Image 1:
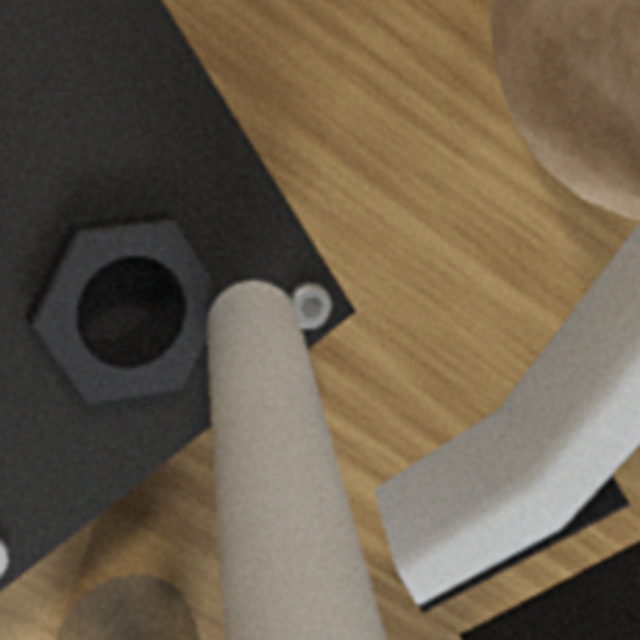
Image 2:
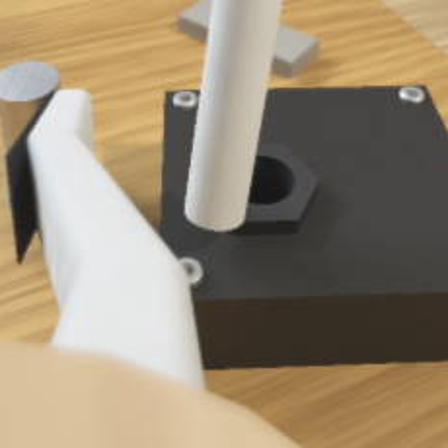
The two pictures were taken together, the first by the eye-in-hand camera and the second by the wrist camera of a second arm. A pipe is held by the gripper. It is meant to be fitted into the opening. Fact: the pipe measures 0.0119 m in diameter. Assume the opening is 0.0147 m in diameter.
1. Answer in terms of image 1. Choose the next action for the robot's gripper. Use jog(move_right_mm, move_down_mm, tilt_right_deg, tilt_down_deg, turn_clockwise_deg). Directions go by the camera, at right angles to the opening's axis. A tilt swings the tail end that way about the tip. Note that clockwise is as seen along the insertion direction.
jog(-15.5, -2.6, 17, -1, 0)
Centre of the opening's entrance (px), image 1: (131, 312)
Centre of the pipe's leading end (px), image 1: (252, 326)
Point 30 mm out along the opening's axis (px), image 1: (204, 381)
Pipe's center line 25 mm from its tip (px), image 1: (263, 392)
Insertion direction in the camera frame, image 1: [-0.35, -0.04, 0.94]
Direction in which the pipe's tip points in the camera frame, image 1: [-0.06, -0.07, 1.00]
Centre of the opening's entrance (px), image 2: (260, 179)
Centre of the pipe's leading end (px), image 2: (214, 212)
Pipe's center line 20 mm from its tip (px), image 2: (228, 122)
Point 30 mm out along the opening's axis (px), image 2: (268, 66)
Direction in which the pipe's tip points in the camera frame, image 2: [-0.13, 0.92, 0.36]
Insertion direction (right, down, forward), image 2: [0.00, 0.80, 0.60]
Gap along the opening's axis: 2.9 mm
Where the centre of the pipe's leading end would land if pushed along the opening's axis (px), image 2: (214, 222)
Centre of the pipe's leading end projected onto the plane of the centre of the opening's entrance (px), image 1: (245, 320)
